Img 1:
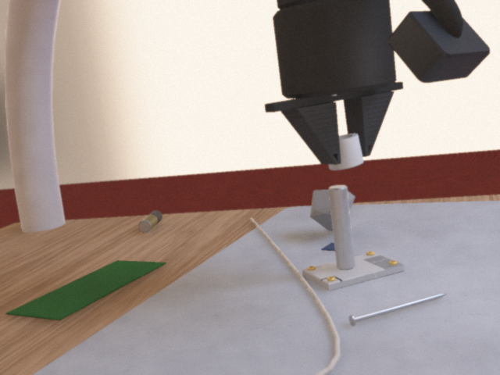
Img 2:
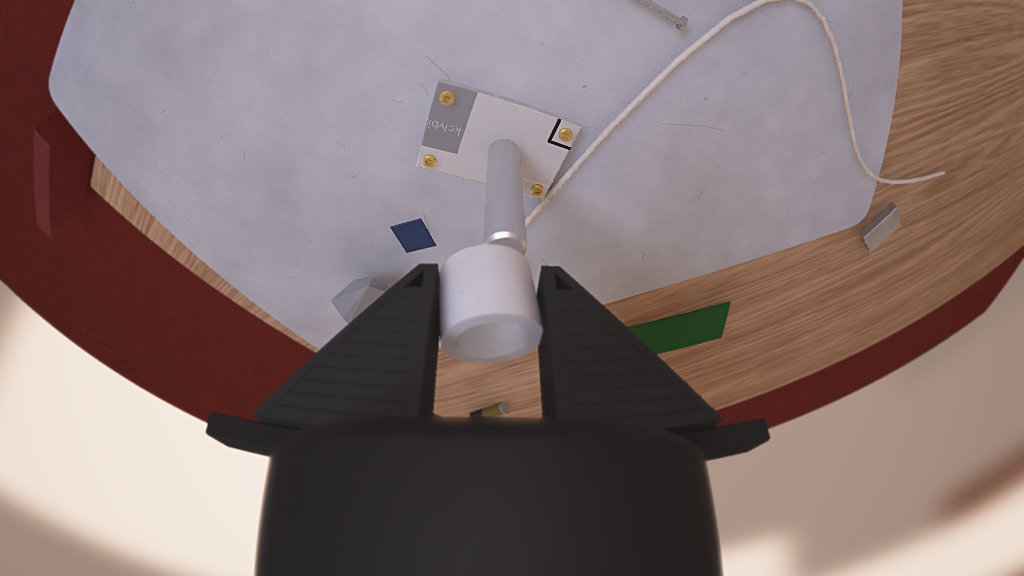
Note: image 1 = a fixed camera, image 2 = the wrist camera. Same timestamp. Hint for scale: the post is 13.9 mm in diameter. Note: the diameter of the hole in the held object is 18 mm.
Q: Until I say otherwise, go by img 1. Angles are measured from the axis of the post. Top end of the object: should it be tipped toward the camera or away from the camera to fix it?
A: away

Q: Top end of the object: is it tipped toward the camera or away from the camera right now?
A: toward

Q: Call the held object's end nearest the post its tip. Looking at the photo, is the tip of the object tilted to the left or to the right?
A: To the right.

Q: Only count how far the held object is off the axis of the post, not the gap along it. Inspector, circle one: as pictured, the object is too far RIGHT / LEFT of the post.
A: Right

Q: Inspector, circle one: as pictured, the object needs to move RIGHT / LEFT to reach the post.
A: Left

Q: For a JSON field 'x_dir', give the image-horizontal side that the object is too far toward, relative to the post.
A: right
